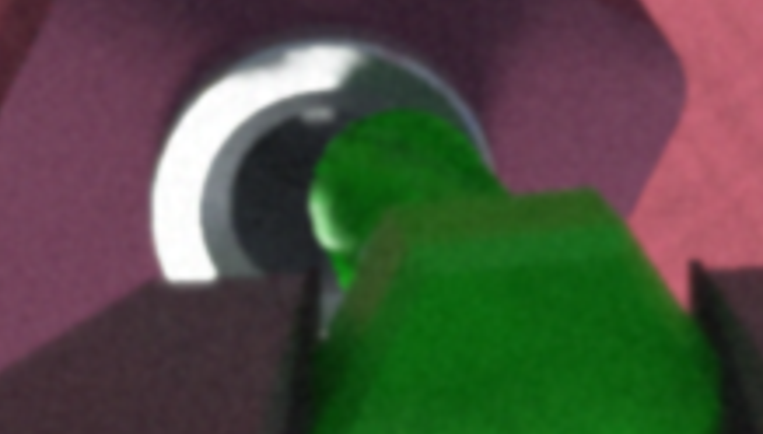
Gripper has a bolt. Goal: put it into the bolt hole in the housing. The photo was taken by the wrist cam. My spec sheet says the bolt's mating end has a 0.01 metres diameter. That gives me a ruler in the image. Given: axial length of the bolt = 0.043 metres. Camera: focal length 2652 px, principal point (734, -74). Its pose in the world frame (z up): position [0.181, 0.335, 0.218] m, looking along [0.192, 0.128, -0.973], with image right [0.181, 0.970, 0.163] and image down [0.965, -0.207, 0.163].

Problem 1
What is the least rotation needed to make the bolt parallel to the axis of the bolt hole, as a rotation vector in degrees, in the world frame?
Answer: [5, 1, 0]

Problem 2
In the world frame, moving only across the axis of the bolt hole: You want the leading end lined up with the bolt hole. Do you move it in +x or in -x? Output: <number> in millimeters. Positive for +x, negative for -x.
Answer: 0.4

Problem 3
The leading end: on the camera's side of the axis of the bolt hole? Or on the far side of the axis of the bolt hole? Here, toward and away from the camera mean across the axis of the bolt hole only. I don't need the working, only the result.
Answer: Camera's side

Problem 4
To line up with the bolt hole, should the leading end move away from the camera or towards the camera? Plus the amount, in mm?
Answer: Away, 0.8 mm

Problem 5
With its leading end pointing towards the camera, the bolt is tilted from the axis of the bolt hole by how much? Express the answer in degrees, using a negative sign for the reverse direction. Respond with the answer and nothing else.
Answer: -1.6

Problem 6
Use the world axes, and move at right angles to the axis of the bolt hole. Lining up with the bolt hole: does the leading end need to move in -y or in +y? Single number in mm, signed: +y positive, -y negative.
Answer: -4.2
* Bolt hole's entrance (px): (326, 211)
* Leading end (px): (398, 191)
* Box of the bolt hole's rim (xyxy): [228, 117, 423, 304]
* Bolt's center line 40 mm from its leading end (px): (519, 403)
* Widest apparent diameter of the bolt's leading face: 172 px
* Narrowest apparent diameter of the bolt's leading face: 163 px
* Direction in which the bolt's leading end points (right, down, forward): [-0.25, -0.13, 0.96]
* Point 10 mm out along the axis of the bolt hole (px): (328, 261)

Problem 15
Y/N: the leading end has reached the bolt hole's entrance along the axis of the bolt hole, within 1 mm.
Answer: Yes
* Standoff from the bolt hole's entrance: 0.6 mm
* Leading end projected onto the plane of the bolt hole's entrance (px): (397, 188)
